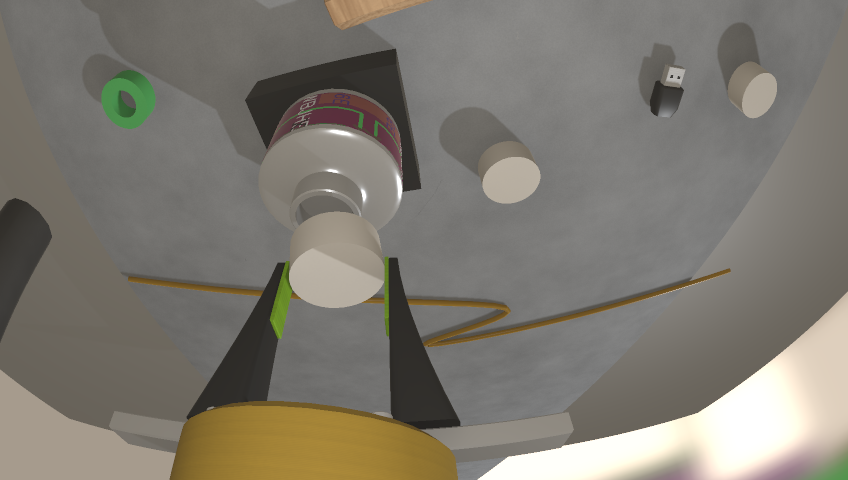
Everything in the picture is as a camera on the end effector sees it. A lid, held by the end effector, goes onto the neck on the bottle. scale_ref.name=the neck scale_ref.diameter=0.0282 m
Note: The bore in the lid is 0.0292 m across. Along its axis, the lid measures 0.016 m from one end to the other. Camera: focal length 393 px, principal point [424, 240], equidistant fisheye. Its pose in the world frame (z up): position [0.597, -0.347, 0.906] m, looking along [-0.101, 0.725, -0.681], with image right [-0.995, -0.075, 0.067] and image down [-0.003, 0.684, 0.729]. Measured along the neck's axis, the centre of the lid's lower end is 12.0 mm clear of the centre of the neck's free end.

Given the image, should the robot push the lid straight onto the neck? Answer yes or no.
No. Tilt the lid's rear end 7.2° left and 4.9° away from the camera, pivoting on its leading end. Shift the lid 5 mm left and 2 mm toward the camera. Then slide it straight on.
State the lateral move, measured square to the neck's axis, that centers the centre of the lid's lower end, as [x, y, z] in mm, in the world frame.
[4.8, -2.8, 0.0]
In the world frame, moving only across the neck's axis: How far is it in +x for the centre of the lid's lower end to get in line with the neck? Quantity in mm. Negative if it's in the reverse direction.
+5
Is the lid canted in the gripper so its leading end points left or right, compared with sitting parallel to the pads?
Left
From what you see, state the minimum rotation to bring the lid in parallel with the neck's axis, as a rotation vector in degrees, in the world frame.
[-3, 8, 0]
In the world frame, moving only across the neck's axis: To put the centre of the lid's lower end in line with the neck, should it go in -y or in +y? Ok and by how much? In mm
-y, 3 mm
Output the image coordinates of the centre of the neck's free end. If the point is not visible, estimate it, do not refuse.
[324, 218]
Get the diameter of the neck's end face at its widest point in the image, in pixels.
70 px
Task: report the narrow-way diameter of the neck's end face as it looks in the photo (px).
50 px
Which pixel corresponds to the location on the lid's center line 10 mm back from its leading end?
[336, 266]
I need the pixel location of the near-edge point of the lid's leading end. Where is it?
[340, 211]
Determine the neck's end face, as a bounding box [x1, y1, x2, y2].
[290, 191, 359, 242]
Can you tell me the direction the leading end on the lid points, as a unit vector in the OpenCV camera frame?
[-0.21, -0.68, 0.70]
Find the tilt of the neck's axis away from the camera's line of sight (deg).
44.4°
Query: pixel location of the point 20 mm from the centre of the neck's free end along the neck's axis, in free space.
[318, 258]
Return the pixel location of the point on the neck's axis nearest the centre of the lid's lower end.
[321, 241]
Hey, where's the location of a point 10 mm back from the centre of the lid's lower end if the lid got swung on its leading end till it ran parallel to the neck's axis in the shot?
[332, 267]
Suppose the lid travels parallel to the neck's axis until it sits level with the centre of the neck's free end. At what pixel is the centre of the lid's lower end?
[337, 223]
